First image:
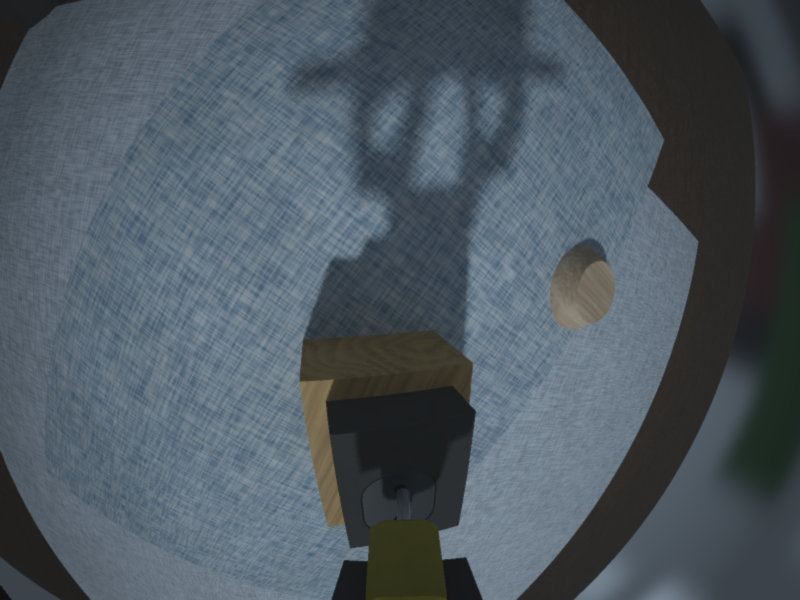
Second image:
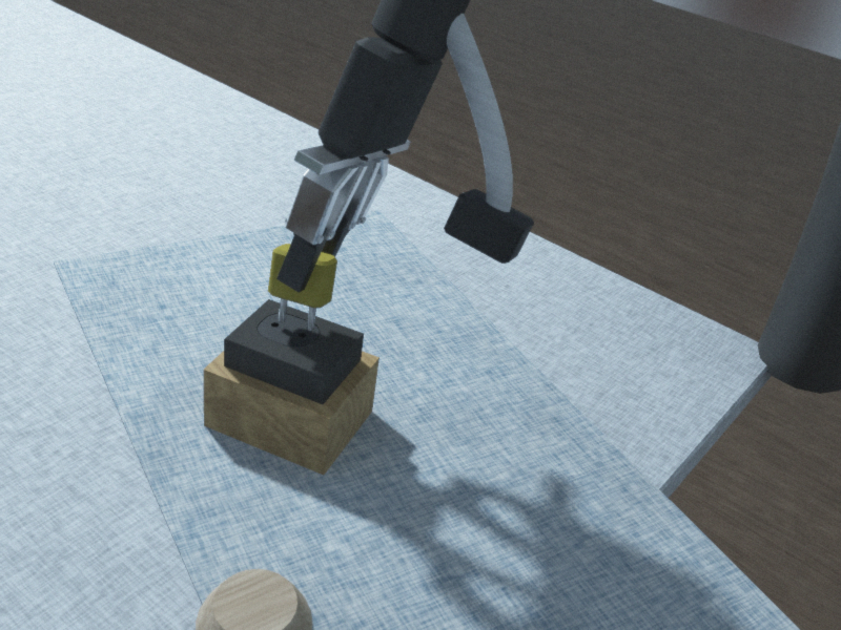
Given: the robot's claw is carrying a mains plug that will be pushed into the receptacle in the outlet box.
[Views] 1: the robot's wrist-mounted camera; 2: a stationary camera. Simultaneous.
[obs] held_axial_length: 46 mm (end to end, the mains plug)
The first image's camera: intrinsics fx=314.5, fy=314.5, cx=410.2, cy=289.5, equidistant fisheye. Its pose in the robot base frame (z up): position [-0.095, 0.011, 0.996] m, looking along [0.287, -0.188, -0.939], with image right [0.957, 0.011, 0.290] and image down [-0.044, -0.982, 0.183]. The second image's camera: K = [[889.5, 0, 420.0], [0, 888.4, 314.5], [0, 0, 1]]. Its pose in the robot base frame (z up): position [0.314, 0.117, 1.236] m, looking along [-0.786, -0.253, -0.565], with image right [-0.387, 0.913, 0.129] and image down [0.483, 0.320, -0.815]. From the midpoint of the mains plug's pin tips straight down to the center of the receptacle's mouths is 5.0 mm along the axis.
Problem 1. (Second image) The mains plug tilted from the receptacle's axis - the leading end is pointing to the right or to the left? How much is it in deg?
left, 4°
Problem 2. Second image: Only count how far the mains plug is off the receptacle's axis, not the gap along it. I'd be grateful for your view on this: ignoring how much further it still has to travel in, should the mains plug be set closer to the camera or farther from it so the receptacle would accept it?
farther
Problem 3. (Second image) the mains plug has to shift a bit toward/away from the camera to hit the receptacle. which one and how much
away, 2 mm
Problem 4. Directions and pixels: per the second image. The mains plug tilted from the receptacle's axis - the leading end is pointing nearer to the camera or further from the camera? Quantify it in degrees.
nearer, 14°
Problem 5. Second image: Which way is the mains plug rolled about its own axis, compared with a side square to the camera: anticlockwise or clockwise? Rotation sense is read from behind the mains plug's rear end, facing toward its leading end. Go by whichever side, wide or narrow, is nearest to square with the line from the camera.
clockwise
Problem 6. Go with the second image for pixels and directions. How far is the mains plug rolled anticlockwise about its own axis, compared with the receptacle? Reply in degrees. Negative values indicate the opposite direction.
2
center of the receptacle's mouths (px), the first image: (399, 504)
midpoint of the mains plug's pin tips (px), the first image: (403, 506)
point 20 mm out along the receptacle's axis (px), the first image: (415, 543)
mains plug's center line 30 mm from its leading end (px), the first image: (405, 576)
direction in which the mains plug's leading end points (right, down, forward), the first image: [-0.04, -0.24, 0.97]
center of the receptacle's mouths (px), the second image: (288, 329)
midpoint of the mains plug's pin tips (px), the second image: (295, 325)
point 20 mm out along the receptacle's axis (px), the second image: (290, 302)
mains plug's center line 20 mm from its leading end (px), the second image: (299, 294)
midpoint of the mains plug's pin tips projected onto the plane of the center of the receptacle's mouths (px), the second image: (295, 332)
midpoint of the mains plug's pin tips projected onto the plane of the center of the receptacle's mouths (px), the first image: (400, 497)
